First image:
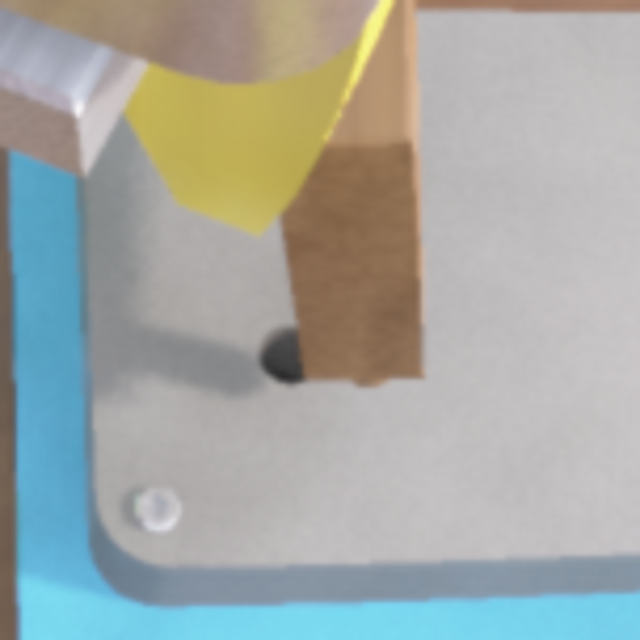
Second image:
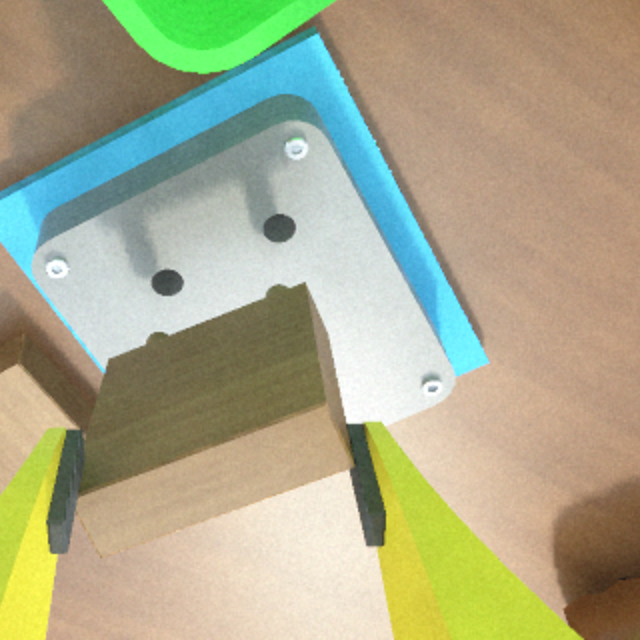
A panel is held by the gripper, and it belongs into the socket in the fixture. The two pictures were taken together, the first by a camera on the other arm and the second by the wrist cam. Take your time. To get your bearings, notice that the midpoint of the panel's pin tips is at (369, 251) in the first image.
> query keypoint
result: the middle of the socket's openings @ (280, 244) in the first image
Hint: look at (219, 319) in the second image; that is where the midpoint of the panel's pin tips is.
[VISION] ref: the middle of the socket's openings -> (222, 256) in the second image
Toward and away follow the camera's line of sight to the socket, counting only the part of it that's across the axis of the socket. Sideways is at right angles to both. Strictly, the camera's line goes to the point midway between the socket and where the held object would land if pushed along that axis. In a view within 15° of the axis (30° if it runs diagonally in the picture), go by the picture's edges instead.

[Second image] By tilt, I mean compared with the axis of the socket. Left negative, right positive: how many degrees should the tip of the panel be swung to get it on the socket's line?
-3.1°
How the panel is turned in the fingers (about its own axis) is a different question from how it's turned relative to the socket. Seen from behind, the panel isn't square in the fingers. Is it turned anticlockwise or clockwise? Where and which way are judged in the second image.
anticlockwise
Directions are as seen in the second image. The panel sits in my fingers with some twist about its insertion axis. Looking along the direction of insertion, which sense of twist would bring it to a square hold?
Clockwise
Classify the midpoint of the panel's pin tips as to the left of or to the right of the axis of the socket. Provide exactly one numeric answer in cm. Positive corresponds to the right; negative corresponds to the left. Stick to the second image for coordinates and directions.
-0.2
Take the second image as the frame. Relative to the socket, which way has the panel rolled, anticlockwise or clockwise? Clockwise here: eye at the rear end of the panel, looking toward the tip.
Clockwise
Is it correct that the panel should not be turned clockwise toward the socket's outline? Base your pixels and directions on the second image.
Yes
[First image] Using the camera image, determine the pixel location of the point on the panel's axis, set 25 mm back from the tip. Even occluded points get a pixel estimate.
(356, 111)
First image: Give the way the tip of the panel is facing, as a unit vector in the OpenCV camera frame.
[0.19, 0.52, 0.83]
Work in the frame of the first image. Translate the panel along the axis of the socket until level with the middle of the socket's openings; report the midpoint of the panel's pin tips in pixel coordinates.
(354, 289)
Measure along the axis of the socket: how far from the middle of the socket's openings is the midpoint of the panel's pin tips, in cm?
0.8 cm
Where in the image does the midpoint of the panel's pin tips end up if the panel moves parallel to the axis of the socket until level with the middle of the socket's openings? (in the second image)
(217, 293)
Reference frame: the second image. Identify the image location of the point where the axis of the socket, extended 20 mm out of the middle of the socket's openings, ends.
(228, 320)
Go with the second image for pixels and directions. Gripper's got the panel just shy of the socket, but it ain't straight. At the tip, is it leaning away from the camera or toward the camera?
Away
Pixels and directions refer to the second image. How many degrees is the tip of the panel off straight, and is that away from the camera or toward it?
12.0°, away from the camera
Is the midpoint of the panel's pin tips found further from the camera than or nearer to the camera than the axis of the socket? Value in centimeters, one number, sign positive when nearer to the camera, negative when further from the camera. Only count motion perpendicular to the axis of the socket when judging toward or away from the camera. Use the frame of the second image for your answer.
-0.8
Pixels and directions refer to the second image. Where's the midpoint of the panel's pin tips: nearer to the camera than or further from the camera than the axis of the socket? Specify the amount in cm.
Further, 0.8 cm
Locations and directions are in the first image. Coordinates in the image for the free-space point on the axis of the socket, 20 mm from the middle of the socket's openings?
(310, 144)
